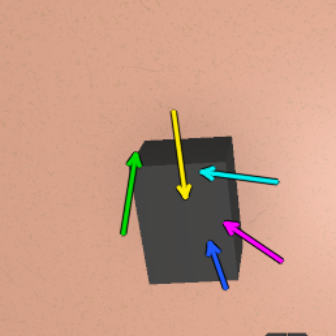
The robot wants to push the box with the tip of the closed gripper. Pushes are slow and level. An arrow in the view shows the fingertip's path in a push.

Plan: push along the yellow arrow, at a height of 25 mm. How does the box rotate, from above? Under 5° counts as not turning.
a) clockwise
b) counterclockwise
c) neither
c
